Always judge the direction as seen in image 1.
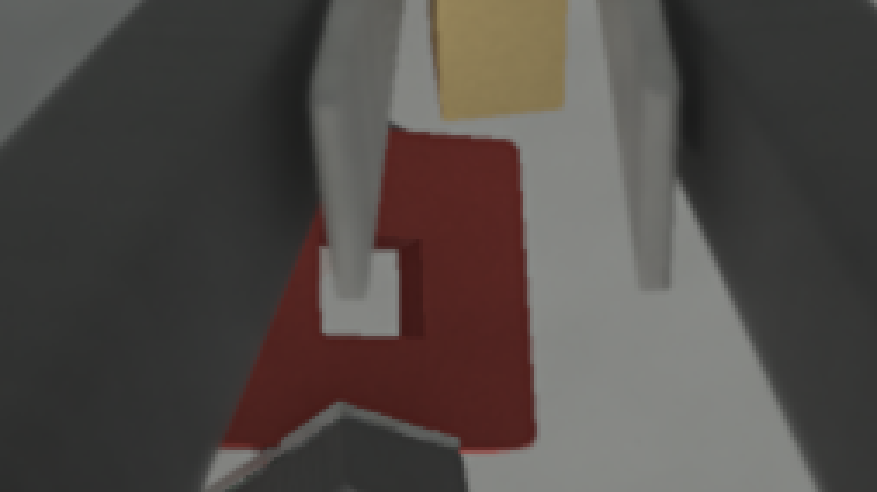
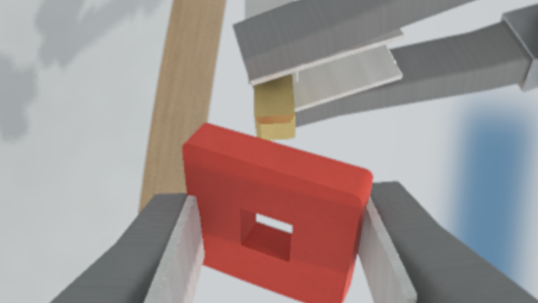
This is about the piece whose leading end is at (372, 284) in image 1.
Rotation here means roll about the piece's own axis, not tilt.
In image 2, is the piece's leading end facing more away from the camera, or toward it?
Away

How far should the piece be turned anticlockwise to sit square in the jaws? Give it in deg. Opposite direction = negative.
-5

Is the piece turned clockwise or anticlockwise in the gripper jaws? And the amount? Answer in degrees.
5° anticlockwise
